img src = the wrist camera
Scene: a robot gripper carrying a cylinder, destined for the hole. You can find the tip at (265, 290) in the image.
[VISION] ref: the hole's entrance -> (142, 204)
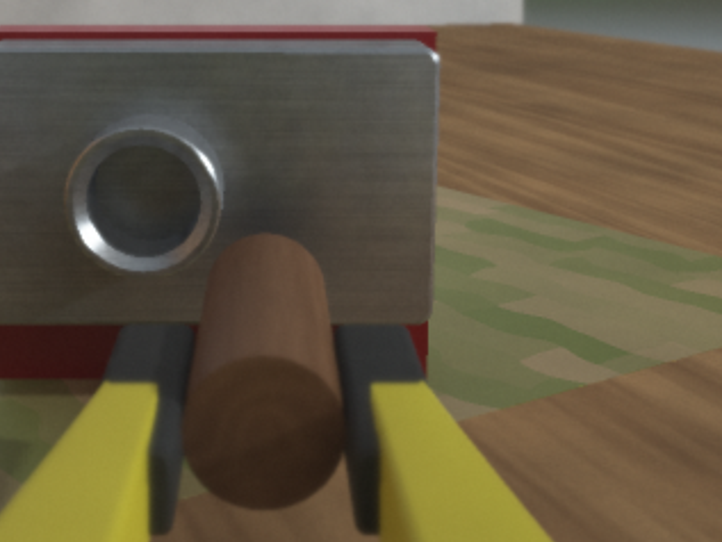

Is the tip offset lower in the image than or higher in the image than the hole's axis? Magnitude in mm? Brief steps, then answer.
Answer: Tip at (265, 290), hole at (142, 204)
Gap along the axis ≈ 8.7 mm
Pushed straight in, it lands at (265, 274)
Its miss has a component of 69.9 px down in the image
Scale that way ≈ 6.65 px/mm
Offset = 69.9 / 6.65 = 10.5 mm
=> lower, 10.5 mm
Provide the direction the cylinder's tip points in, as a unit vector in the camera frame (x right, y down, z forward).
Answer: [0.01, -0.21, 0.98]
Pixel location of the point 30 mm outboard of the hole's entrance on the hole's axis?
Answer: (118, 257)
